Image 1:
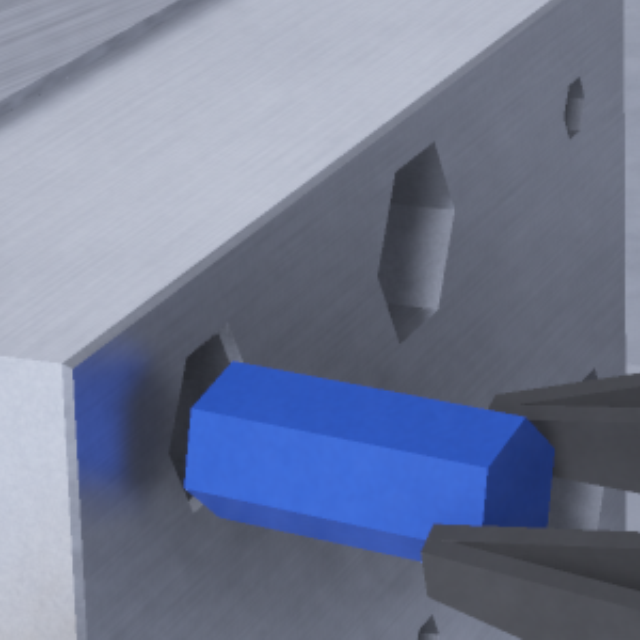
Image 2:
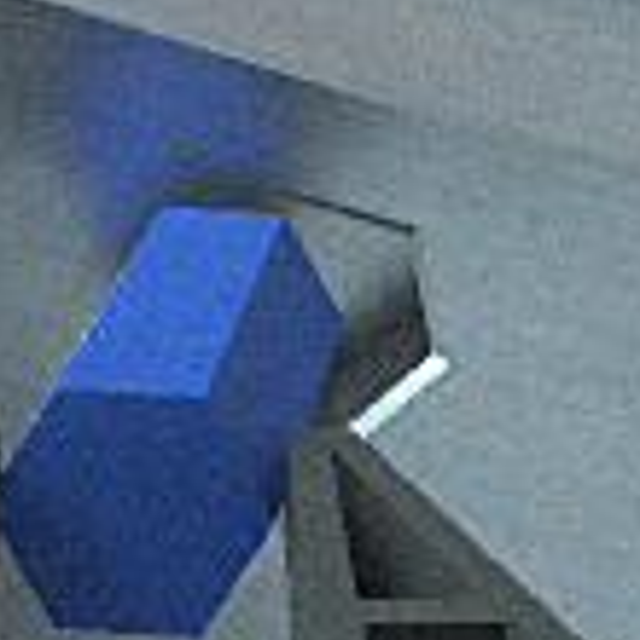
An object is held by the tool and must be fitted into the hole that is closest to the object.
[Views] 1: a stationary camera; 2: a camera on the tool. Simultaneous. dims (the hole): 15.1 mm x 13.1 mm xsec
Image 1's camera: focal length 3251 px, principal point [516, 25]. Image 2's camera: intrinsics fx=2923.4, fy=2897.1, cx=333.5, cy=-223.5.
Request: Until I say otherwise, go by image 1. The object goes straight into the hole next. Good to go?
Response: Not yet. Tilt the object's rear end 3° toward the top of the picture and 8° further from the camera, pivoting on its tip. Turn it 17° clockwise, as seen from its rear end. Move the object 2 mm toward the top of the picture and 5 mm further from the camera. Then push it straight in.
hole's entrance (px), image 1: [211, 417]
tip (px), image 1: [225, 439]
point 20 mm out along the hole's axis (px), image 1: [422, 445]
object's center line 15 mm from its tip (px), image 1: [375, 470]
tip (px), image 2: [222, 312]
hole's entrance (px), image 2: [309, 322]
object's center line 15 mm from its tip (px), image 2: [177, 408]
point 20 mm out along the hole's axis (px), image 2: [315, 471]
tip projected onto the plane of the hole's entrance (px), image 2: [223, 286]
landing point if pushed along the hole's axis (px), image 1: [183, 433]
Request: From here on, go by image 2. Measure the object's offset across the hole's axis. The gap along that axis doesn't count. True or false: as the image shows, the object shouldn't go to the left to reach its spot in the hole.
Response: True
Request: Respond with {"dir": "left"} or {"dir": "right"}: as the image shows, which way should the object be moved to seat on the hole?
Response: {"dir": "right"}
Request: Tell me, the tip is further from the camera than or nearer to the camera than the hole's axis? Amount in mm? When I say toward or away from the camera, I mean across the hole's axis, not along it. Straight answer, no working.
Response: nearer, 2 mm
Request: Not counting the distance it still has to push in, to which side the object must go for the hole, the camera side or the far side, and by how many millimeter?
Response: To the far side, 2 mm.
